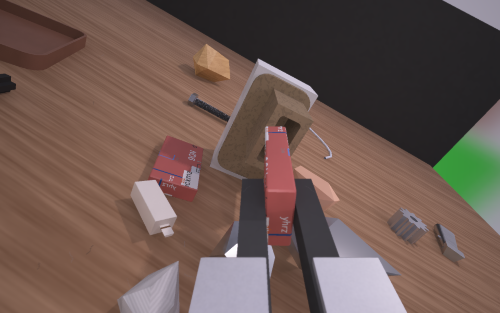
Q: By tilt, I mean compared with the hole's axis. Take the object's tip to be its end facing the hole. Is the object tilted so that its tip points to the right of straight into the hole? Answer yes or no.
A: yes

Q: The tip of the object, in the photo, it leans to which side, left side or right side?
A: right

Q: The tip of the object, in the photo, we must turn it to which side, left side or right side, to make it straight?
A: left

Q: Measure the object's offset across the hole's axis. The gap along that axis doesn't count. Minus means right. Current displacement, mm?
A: 3 mm

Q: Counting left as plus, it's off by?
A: 3 mm

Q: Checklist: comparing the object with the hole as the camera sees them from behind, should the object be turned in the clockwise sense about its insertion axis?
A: Yes

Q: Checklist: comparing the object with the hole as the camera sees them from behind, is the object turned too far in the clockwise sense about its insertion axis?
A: No

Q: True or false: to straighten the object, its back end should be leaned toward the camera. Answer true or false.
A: true
